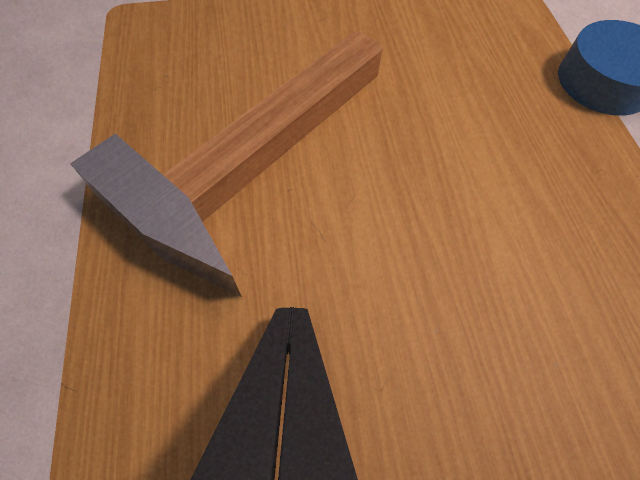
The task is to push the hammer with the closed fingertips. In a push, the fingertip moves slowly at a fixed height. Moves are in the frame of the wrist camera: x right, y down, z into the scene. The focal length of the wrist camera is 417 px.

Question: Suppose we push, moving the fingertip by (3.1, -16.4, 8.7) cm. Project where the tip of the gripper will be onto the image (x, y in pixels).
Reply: (349, 28)

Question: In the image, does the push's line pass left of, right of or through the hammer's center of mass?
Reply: Right of it

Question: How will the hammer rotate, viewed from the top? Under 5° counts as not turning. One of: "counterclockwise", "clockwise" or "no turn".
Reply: counterclockwise

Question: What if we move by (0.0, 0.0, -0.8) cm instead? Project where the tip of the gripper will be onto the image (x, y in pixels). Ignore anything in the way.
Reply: (290, 315)

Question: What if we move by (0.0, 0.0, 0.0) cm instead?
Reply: (291, 312)
